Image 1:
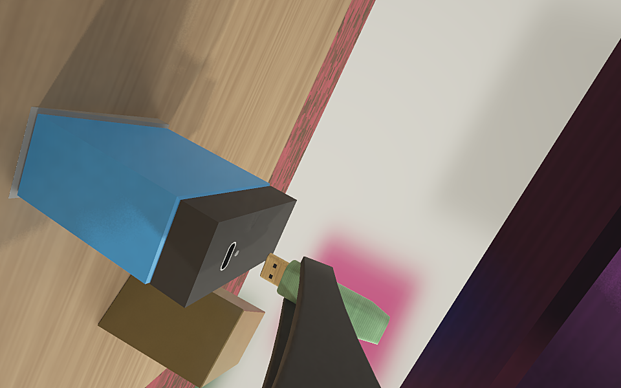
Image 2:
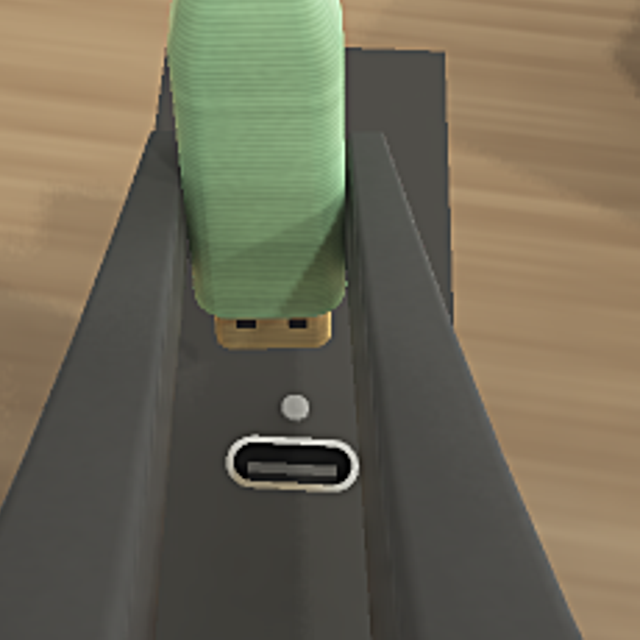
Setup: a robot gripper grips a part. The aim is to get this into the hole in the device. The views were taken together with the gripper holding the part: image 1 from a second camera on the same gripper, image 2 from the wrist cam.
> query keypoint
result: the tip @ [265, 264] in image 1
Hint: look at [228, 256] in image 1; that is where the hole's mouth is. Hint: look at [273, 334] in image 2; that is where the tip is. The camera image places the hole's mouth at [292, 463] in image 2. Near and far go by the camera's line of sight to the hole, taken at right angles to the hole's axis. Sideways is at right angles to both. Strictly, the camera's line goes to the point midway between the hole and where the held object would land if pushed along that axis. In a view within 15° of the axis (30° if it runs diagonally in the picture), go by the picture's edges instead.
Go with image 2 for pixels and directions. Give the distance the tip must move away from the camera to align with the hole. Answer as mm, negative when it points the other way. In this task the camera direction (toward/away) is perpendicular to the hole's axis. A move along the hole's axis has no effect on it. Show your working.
Image 2: tip at [273, 334], hole at [292, 463]
Image 1: tip at [265, 264], hole at [228, 256]
Let g be the gap along the axis, d the offset away from image 2's camera, and s the offset to the right in image 2
s ≈ -1.4 mm
In image 2 it looks 8.6 mm out along the axis: 0.46 g + 0.89 d + 0.01 s = 8.6
In image 1 it looks 10.4 mm out along the axis: 0.93 g + 0.3 d + 0.19 s = 10.4
Solving: g = 10.0 mm, d = 4.5 mm
So: -4.5
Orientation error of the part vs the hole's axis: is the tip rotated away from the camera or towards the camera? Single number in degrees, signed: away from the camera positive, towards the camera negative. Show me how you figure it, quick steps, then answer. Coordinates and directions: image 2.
If it were straight, the part would be seen about 31° from end-on
It's seen about 33° from end-on
Its rear end leans 33 - 31 = 2° away from the camera, so its tip points towards the camera
So: -2
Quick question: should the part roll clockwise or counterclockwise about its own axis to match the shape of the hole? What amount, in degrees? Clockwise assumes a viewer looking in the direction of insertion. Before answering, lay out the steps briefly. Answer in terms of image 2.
Across its tip, its midline runs from [217, 335] to [330, 333]
Matched to the hole, that would run from [217, 333] to [330, 336]
So it's rolled about 3° counterclockwise
So: Clockwise, 3°
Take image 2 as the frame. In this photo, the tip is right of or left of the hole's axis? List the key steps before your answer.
Tip at [273, 334], hole at [292, 463]
Gap along the axis ≈ 10.0 mm
Pushed straight in, it lands at [274, 406]
Its miss has a component of 18.2 px left
Scale that way ≈ 13.28 px/mm
Offset = 18.2 / 13.28 = 1.4 mm
So: Left
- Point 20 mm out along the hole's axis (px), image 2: [293, 313]
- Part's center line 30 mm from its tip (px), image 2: [256, 53]
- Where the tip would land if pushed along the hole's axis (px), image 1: [237, 248]
